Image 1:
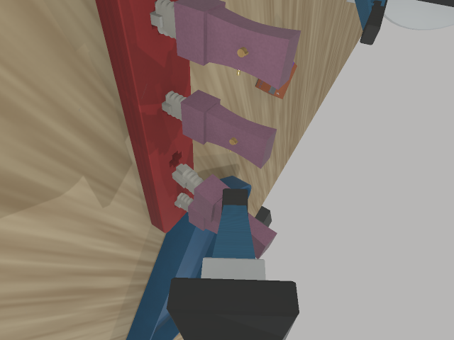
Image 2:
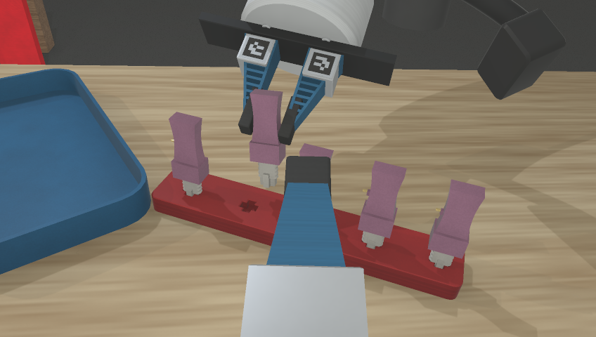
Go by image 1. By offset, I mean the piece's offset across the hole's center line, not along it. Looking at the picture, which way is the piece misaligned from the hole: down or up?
Down
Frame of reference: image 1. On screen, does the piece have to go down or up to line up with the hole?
Up
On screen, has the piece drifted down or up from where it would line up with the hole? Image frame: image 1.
Down
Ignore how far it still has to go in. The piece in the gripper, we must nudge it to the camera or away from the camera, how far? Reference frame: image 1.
Away from the camera, 12.0 mm.
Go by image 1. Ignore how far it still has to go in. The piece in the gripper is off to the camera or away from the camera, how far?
To the camera, 12.0 mm.
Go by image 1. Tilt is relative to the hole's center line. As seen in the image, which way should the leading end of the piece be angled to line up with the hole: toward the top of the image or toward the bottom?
bottom
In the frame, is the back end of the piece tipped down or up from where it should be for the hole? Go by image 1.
down
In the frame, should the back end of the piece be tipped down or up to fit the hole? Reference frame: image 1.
up
